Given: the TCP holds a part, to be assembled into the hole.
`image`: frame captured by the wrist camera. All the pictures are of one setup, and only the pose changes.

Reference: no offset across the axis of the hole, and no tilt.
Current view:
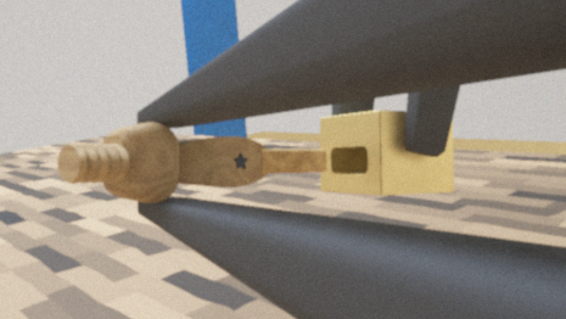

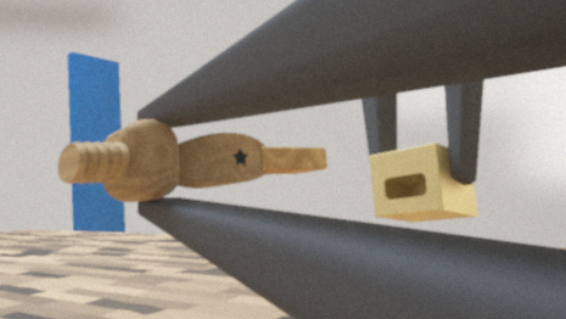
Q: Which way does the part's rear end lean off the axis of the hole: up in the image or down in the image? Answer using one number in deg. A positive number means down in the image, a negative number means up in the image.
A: 11

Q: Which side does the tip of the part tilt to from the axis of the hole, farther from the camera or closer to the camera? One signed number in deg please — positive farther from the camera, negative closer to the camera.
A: -13

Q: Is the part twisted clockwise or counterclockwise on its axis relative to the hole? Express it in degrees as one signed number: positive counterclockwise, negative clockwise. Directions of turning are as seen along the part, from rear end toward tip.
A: -4
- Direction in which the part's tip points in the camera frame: [0.91, 0.00, 0.41]
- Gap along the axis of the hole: 60.5 mm

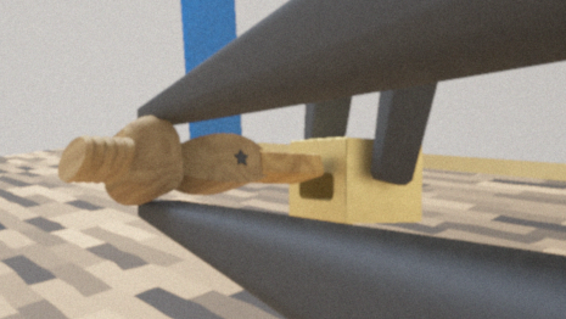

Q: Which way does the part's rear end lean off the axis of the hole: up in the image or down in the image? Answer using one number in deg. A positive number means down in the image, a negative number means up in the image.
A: -1

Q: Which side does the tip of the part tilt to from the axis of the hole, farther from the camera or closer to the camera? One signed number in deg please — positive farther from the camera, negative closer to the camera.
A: 3

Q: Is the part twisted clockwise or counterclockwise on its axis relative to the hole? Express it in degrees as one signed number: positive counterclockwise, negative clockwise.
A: 14
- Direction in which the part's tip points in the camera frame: [0.89, 0.05, 0.45]
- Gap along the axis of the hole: 3.1 mm

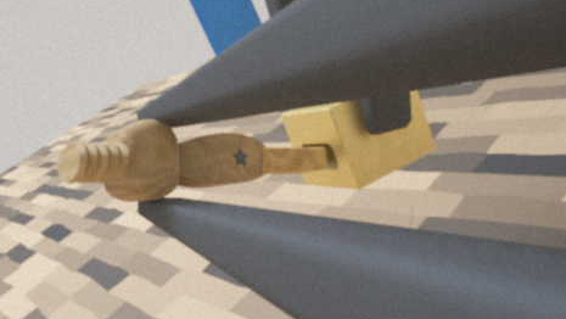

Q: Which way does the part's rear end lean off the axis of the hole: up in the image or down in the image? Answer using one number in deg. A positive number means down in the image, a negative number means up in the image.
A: -20

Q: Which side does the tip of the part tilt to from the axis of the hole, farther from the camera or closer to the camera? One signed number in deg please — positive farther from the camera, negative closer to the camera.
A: 12

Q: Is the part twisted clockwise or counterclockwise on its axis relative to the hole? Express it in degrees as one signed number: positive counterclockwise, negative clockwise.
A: 6
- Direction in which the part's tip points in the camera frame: [0.91, 0.00, 0.41]
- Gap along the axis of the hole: 2.9 mm

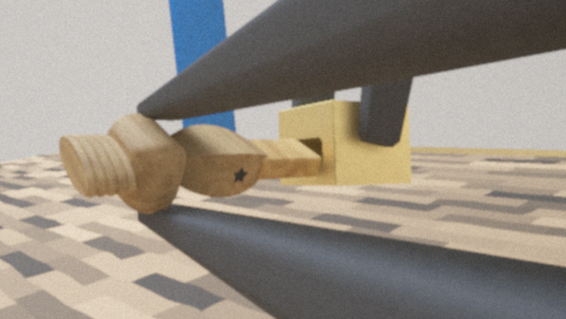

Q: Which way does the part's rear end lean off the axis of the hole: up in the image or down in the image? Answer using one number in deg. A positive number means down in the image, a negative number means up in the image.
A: 1

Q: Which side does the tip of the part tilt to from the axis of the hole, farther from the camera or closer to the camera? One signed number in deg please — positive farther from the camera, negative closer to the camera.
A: 4

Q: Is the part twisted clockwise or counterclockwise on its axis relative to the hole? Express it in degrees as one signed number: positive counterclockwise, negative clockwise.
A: -30
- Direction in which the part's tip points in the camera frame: [0.88, -0.02, 0.48]
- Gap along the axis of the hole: 0.6 mm
